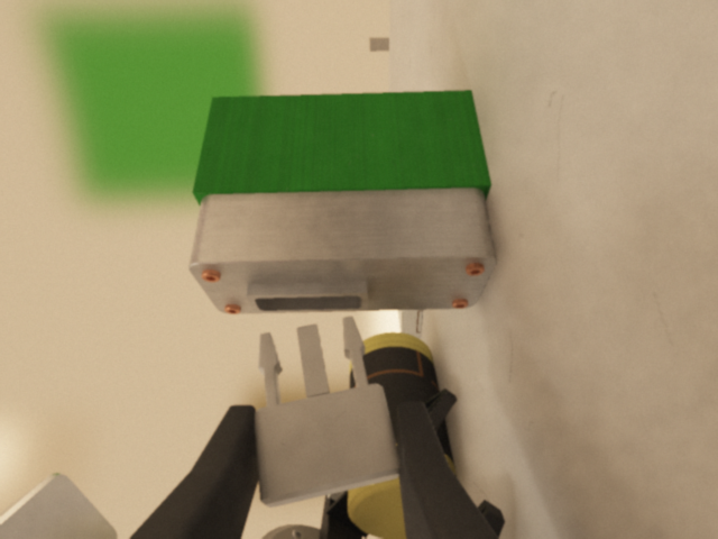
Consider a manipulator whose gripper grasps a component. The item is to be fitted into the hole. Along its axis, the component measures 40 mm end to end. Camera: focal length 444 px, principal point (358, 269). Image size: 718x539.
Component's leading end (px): (308, 330)
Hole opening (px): (309, 303)
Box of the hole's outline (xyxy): [253, 295, 361, 311]
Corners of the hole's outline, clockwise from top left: (253, 298), (361, 295), (361, 308), (260, 311)
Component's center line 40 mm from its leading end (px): (333, 488)
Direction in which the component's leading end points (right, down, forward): [-0.20, -0.82, 0.53]
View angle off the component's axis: 64 degrees
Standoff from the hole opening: 7.8 mm
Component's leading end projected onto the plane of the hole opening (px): (309, 304)
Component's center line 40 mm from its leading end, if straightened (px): (301, 493)
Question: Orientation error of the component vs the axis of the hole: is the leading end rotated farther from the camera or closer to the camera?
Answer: Farther
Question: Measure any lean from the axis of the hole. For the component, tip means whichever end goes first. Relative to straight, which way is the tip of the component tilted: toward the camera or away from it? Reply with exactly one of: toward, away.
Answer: away
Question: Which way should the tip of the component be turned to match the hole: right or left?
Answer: Right
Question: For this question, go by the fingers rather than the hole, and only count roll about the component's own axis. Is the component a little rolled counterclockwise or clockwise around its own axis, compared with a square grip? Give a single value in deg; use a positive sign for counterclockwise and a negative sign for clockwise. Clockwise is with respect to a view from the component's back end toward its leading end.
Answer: 0
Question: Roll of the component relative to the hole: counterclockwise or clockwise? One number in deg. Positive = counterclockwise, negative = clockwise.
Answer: 0
